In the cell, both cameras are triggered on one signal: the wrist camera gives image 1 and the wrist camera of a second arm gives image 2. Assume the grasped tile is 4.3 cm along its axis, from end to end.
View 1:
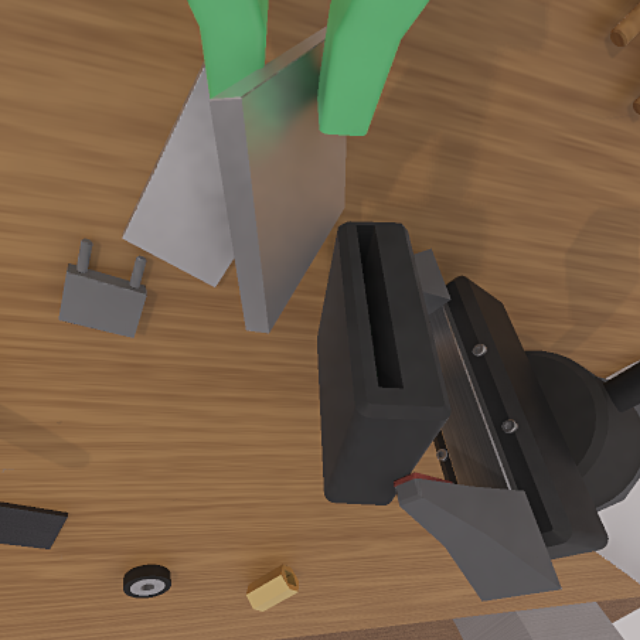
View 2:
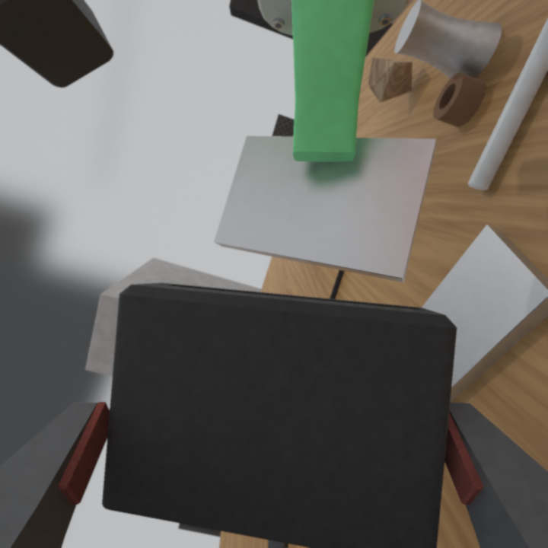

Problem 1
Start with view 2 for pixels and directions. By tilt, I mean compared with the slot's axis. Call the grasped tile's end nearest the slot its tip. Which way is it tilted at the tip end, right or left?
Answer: left
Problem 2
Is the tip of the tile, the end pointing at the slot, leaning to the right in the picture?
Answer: No
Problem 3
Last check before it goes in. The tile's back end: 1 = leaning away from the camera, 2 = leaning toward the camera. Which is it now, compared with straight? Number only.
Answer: 1
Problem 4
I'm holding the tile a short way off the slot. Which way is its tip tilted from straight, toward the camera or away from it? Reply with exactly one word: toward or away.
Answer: toward
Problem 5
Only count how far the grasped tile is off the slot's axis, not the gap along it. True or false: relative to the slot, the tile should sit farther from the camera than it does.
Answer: False
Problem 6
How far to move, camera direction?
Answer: 21.9 mm toward the camera.
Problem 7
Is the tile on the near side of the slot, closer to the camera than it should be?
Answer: No
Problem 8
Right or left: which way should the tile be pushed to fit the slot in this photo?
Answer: It should be pushed to the left.
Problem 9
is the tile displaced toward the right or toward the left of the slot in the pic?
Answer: toward the right
